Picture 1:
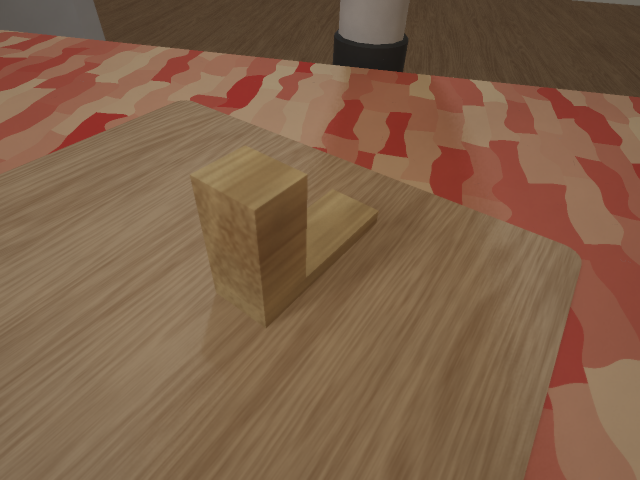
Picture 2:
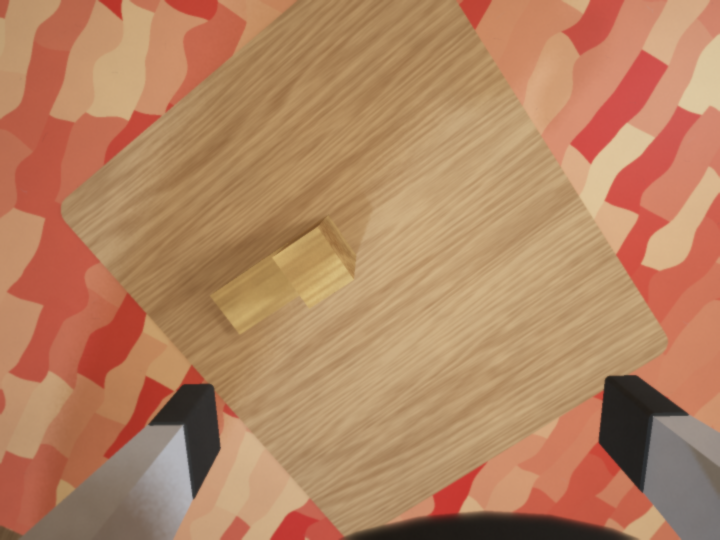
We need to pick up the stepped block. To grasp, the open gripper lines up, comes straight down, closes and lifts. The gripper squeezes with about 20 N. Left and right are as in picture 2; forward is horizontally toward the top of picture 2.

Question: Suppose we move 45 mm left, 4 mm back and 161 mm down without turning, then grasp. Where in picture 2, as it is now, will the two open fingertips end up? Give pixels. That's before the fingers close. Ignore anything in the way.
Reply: (232, 282) and (394, 279)

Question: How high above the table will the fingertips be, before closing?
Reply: 33 mm

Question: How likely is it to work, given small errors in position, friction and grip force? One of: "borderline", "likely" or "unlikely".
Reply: borderline
